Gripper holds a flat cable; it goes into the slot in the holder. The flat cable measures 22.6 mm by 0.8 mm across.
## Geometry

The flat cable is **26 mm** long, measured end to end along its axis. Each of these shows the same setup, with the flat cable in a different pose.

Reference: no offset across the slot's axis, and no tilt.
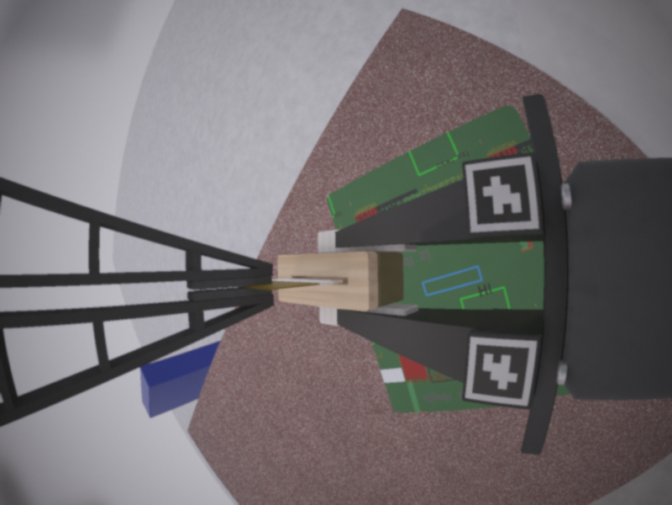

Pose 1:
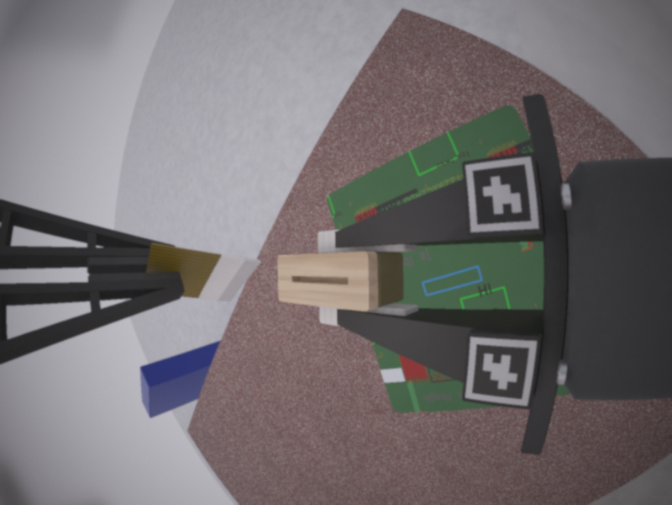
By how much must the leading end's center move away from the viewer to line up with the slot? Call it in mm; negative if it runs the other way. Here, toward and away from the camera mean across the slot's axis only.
-5
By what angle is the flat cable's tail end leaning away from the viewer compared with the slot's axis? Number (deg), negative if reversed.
11.1
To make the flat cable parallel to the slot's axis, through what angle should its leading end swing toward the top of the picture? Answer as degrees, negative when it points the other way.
9.9
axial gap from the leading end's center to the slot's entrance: 25 mm

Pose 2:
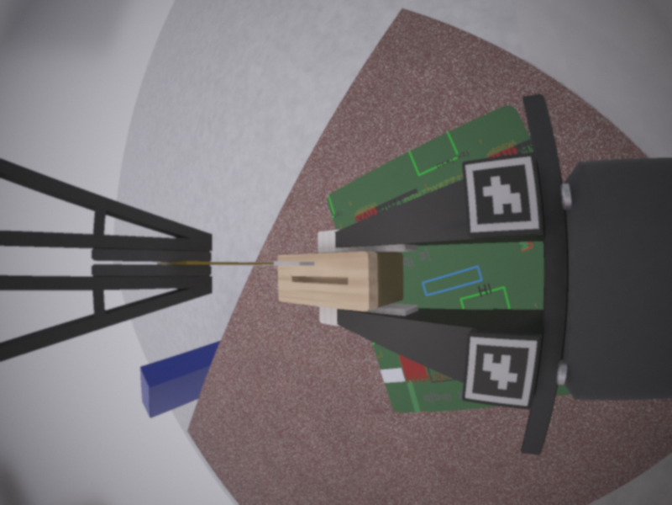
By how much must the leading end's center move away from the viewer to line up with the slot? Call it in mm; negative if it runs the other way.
11
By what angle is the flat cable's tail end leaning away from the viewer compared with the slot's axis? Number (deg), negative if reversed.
4.0
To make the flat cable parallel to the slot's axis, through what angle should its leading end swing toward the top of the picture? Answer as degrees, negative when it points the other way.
1.6
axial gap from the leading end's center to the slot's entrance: 24 mm
